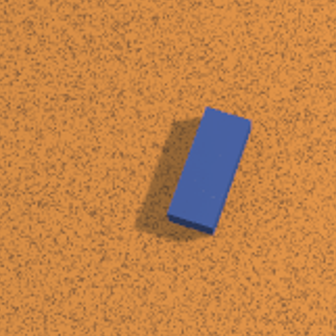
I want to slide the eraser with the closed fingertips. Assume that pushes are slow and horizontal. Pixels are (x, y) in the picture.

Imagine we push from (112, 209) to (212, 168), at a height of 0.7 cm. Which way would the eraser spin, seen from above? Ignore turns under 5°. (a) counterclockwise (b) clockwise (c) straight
a
